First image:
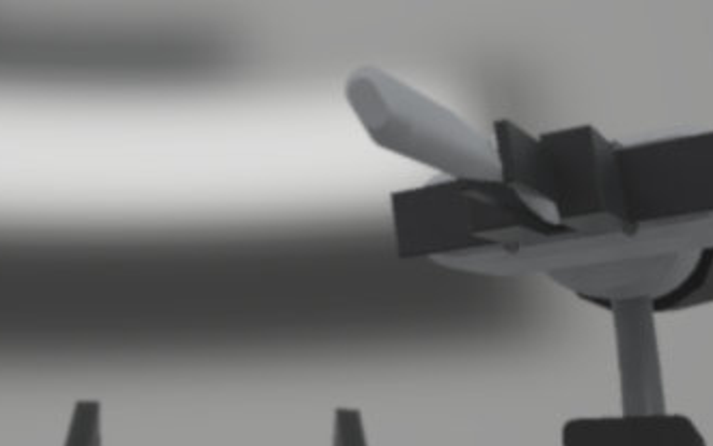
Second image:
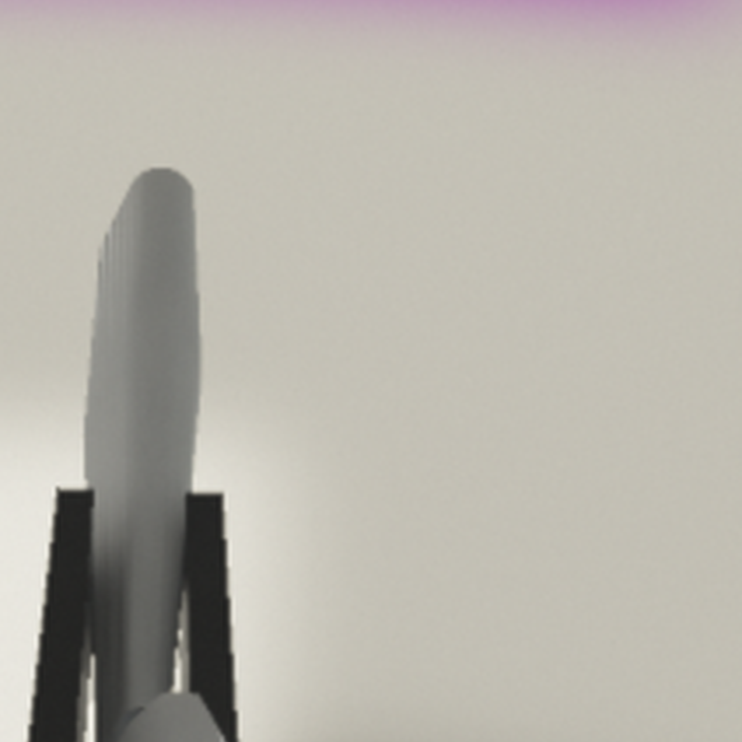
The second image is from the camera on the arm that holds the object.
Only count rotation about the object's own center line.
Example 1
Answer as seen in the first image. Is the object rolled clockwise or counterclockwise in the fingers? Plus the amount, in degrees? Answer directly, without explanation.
counterclockwise, 23°

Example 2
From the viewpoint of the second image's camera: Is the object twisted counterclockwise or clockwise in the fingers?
clockwise

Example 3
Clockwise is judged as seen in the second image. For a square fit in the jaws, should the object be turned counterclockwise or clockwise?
counterclockwise
